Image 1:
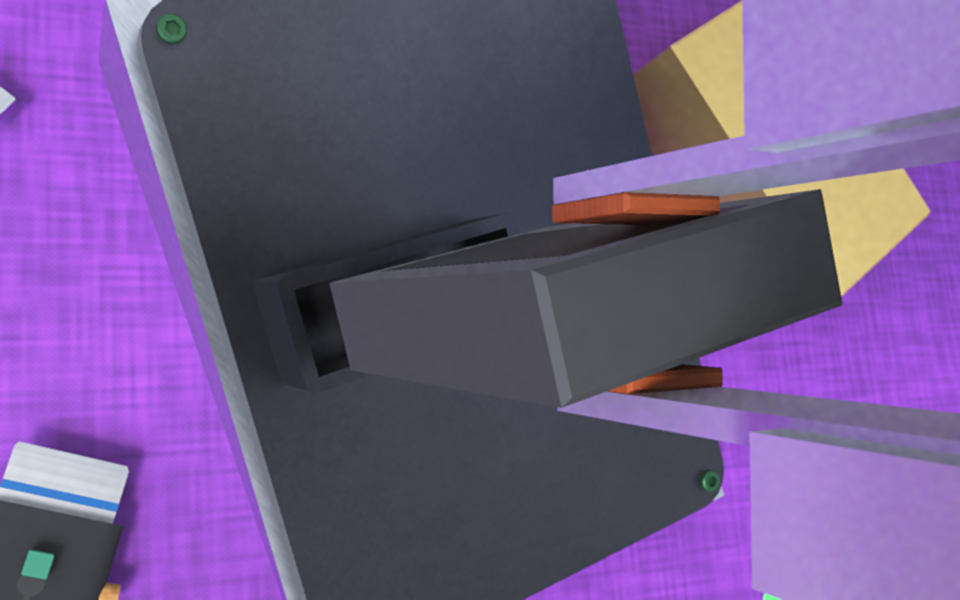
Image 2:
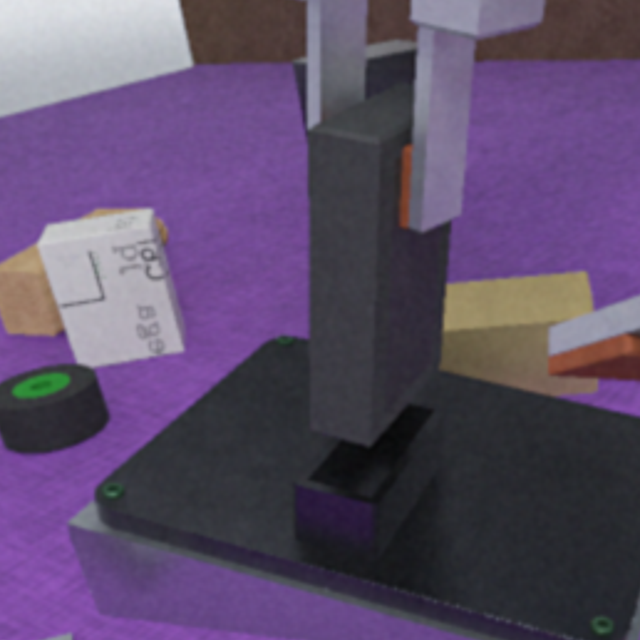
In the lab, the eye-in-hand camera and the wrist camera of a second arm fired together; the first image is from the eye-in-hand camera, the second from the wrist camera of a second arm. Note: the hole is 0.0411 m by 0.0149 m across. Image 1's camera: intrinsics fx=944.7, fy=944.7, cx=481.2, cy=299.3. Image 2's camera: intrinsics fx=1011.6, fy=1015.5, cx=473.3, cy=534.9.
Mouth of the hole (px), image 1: (417, 298)
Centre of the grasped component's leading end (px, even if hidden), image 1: (451, 294)
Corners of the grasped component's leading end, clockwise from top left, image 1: (334, 287), (540, 233), (555, 301), (352, 362)
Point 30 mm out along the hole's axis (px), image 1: (500, 297)
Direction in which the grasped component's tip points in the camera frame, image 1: [-0.46, 0.00, 0.89]
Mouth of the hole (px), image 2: (375, 442)
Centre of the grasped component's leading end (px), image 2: (379, 399)
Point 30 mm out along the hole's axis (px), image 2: (379, 321)
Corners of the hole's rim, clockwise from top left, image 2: (378, 396), (435, 409), (370, 497), (306, 480)
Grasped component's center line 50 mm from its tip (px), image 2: (387, 173)
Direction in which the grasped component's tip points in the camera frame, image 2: [-0.09, 0.80, 0.59]
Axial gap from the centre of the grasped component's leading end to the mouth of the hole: 10 mm
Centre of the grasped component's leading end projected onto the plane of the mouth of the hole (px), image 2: (377, 439)
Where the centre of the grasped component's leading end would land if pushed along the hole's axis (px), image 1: (425, 295)

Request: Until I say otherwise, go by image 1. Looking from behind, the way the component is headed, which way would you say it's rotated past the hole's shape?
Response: Clockwise.

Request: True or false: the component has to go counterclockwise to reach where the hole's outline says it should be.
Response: True.

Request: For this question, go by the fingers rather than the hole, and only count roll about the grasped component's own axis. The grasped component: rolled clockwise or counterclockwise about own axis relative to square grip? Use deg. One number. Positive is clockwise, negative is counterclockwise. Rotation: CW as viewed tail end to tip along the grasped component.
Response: -13

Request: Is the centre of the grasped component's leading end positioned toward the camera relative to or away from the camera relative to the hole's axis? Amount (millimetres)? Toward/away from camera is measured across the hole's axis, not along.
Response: Away, 2 mm
